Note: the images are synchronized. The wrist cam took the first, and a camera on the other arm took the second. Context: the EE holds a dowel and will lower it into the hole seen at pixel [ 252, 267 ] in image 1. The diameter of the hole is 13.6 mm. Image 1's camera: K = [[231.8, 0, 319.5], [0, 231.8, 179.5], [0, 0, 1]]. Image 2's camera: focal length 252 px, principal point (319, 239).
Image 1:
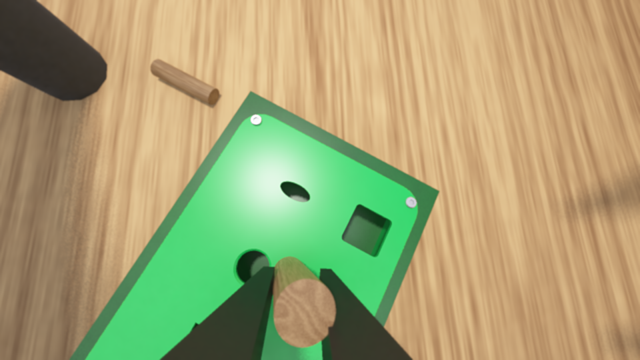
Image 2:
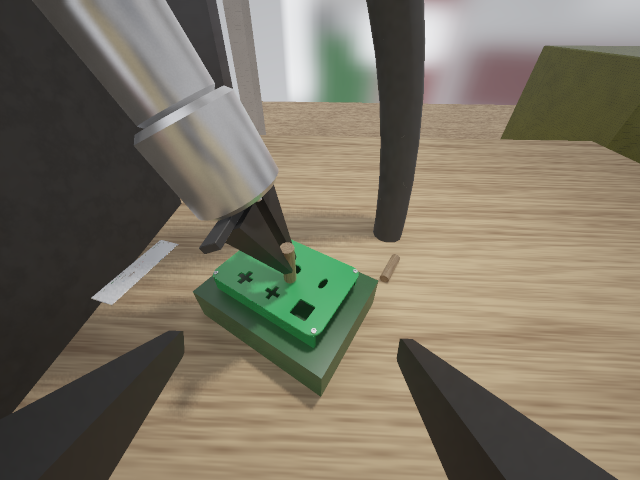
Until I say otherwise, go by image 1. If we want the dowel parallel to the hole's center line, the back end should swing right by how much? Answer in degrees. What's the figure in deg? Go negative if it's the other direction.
-7
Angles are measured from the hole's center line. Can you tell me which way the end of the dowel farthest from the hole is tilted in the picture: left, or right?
Right
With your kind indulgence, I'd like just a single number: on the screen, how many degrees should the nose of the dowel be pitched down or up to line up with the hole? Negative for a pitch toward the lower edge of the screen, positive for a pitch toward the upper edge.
+2°
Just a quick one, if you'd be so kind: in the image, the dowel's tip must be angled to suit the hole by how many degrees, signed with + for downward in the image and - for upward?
-2°
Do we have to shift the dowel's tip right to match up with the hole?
no
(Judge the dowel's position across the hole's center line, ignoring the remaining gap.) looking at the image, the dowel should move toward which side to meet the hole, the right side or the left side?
the left side
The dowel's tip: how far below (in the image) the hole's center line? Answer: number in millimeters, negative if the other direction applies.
1.6
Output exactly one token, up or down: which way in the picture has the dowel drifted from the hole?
down
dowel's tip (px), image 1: (288, 273)
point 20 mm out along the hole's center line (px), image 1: (240, 279)
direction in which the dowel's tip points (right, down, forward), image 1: [-0.20, 0.22, 0.96]
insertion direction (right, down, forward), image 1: [-0.08, 0.19, 0.98]
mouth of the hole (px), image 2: (294, 269)
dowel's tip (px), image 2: (290, 278)
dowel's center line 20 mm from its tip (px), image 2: (288, 266)
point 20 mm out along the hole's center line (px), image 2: (293, 255)
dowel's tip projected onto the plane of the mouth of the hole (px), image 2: (290, 280)
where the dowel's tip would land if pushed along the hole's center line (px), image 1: (289, 271)
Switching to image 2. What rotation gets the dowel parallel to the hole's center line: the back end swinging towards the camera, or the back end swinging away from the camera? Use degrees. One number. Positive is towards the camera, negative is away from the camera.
-7
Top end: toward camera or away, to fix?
away
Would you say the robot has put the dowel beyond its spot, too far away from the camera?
No
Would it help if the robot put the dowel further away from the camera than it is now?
Yes
